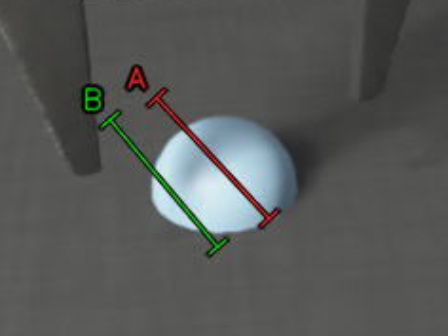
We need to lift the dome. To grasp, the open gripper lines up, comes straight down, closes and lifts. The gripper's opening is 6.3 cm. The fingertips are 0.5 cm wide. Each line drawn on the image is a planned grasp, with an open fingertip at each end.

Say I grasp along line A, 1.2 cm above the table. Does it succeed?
No
